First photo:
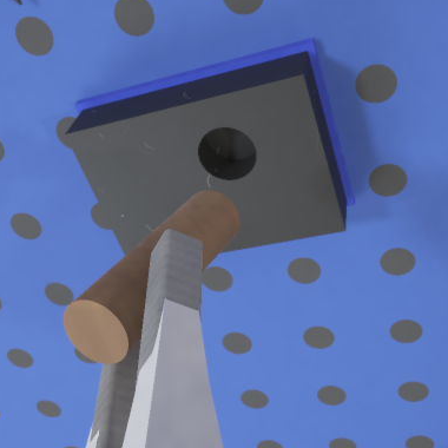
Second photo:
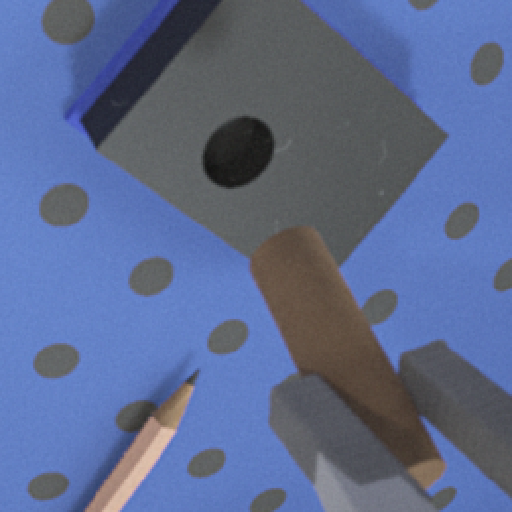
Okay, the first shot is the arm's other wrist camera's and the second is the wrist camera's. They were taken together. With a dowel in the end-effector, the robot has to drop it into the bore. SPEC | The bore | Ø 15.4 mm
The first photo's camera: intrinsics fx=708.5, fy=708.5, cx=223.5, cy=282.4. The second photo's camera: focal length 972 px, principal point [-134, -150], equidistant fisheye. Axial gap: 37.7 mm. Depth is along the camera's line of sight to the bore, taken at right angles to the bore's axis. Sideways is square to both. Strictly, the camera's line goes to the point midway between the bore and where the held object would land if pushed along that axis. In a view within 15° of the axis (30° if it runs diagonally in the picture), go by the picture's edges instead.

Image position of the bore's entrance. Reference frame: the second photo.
[238, 153]
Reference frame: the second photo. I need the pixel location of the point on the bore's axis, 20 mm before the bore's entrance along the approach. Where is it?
[279, 198]
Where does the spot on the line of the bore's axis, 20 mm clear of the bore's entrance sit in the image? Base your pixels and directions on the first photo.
[214, 195]
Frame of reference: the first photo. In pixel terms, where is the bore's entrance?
[227, 154]
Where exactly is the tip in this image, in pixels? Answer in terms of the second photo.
[284, 254]
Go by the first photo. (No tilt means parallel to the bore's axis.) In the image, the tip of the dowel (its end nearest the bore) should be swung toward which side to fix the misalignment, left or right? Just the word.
left
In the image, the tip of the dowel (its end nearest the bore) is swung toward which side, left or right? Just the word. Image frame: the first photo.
right
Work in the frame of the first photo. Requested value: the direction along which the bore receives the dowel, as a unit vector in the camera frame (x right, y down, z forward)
[0.16, -0.62, 0.77]
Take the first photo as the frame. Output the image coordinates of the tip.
[213, 217]
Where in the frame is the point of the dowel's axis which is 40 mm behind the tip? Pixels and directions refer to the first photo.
[113, 315]
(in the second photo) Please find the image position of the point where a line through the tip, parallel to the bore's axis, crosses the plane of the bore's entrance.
[207, 159]
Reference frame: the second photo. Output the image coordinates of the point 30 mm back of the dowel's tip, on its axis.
[360, 400]
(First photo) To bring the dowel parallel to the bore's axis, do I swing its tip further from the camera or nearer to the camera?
nearer
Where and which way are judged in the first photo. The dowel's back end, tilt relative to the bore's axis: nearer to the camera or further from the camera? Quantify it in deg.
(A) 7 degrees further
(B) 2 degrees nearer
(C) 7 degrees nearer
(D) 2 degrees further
B
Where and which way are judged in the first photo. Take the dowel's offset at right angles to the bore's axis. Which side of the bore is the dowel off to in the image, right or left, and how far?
Right, 1 mm
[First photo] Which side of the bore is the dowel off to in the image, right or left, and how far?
Right, 1 mm
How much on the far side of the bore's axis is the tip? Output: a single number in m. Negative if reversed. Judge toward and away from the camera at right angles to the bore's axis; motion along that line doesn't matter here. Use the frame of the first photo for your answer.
-0.006
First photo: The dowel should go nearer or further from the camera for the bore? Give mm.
Further, 6 mm.
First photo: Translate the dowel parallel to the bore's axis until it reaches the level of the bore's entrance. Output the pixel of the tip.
[238, 134]
